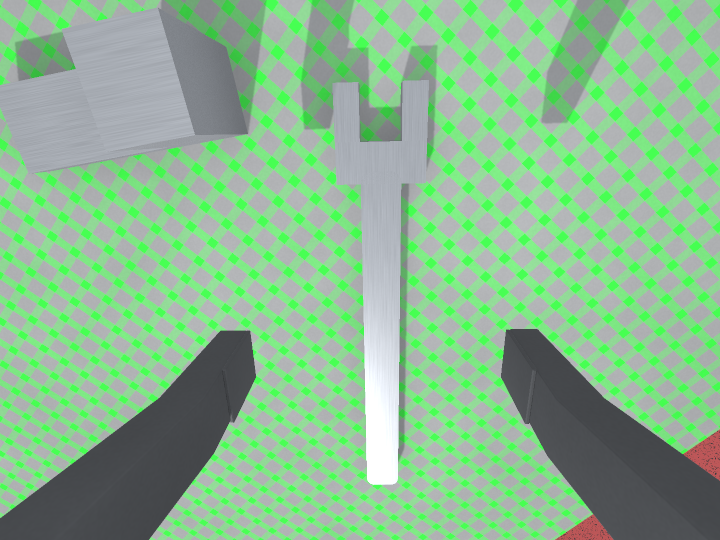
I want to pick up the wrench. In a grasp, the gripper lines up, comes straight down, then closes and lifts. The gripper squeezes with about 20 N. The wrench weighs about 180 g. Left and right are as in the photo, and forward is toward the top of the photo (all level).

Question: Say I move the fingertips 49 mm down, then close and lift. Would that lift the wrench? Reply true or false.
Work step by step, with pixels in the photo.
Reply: Open fingertips: [289, 289] and [466, 287]
Their height above the table: 2 mm
Way in: clear.
The fingers overlap it by 6 mm from their tips.
Width at the pads: 13 mm
Once gripped, the pads press on it head-on.
Weight: about 180 g
Center of mass: [381, 296], 3 mm horizontally from the middle of where it's gripped
The pads can hold that.
Answer: true
